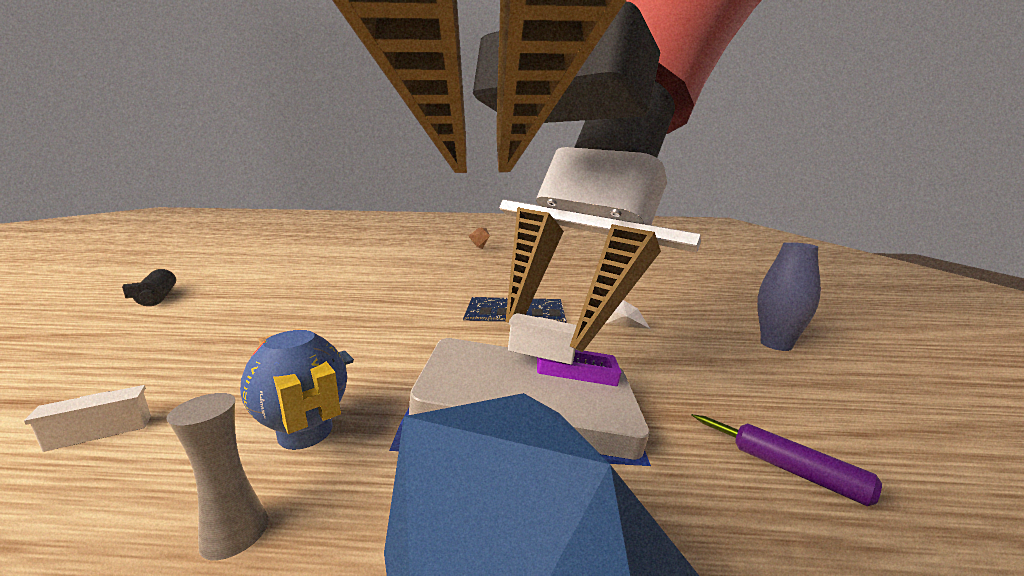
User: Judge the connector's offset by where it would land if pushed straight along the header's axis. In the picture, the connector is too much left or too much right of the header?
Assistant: Too much left
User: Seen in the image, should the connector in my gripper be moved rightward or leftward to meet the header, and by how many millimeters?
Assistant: Rightward, 18.7 mm
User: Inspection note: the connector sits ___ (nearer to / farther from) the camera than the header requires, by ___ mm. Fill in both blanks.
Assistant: Nearer to, 6.1 mm
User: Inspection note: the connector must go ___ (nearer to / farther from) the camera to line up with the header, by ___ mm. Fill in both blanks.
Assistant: Farther from, 6.1 mm
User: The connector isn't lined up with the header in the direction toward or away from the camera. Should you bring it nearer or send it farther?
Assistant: Farther
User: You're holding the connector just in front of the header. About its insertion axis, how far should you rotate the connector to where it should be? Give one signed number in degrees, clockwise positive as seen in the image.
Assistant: -11°
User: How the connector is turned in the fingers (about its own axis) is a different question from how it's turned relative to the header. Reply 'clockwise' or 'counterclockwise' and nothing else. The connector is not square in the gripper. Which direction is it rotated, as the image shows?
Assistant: counterclockwise
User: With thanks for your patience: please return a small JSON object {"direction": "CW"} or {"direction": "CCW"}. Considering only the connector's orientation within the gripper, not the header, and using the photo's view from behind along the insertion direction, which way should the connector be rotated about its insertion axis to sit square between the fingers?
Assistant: {"direction": "CW"}
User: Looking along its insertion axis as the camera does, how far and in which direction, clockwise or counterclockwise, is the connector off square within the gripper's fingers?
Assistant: It's 21° counterclockwise off square in the fingers.
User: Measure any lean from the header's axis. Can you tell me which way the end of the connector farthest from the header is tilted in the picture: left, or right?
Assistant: Left
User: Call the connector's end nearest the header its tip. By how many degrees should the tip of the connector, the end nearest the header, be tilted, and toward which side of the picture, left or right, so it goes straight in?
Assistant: 2° to the left
